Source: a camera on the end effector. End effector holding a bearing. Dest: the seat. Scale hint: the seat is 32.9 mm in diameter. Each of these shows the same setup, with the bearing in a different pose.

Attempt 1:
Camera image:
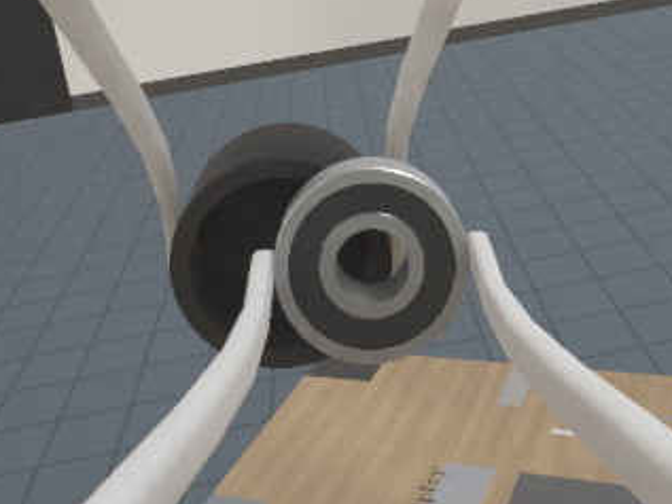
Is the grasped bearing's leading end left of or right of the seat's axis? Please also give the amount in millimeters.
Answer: Right, 15.7 mm
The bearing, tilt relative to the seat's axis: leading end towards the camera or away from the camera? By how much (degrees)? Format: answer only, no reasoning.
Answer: Away, 8°
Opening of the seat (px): (281, 265)
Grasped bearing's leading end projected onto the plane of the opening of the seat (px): (369, 237)

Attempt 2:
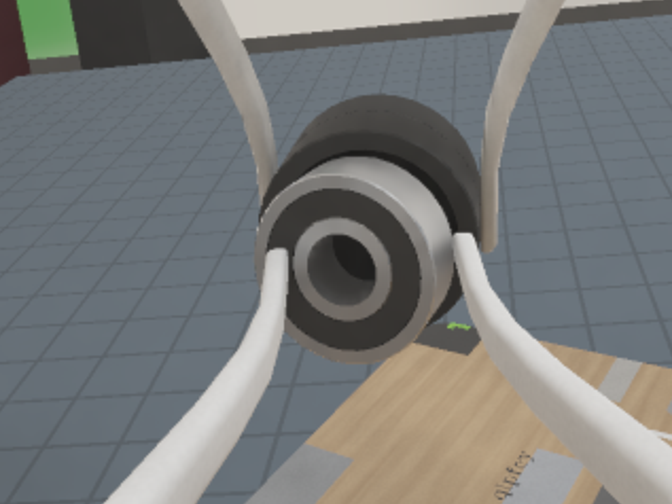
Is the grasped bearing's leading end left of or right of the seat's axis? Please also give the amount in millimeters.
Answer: Right, 0.1 mm
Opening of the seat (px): (367, 237)
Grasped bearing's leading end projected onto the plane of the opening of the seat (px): (368, 237)
